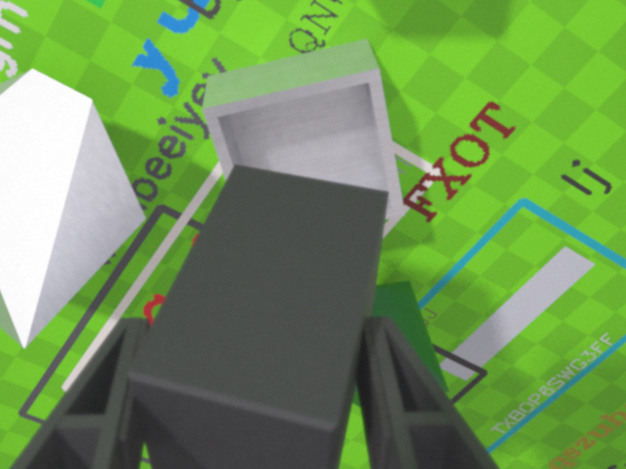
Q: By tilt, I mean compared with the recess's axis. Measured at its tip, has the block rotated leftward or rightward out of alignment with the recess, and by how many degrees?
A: Rightward, 18°
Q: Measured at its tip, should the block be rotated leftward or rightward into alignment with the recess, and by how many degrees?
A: Leftward, 18°
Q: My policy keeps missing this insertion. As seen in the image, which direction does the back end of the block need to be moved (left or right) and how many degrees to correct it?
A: Right, 18 degrees
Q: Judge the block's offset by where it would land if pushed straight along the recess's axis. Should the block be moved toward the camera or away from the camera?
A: away from the camera
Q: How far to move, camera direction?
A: 6.1 mm away from the camera.
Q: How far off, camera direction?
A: 6.1 mm too close to the camera.
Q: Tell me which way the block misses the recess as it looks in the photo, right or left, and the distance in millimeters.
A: Left, 1.5 millimeters
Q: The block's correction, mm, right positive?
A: 1.5 mm
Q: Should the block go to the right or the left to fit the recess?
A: It should go to the right.
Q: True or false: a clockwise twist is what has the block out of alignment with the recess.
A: True
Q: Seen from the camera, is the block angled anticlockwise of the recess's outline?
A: No
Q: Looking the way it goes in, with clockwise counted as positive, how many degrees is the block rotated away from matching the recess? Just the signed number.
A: +15
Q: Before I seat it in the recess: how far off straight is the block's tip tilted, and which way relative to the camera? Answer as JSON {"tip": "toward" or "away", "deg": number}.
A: {"tip": "toward", "deg": 7}
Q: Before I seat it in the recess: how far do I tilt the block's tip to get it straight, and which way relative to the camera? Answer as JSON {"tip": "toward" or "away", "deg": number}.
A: {"tip": "away", "deg": 7}
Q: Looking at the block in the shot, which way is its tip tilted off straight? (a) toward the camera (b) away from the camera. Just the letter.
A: a
